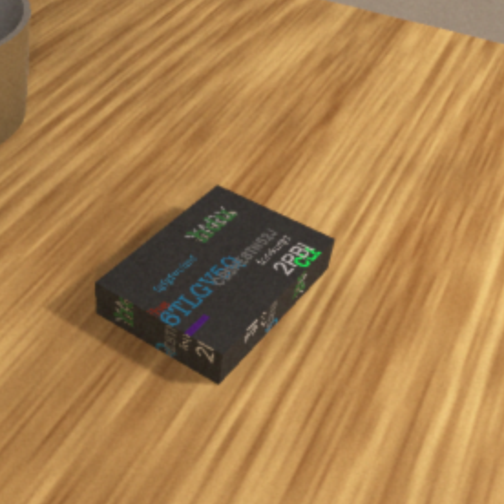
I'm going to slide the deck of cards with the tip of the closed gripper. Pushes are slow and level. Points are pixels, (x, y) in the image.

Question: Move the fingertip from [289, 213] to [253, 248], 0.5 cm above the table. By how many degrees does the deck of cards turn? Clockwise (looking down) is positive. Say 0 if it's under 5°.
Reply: 0
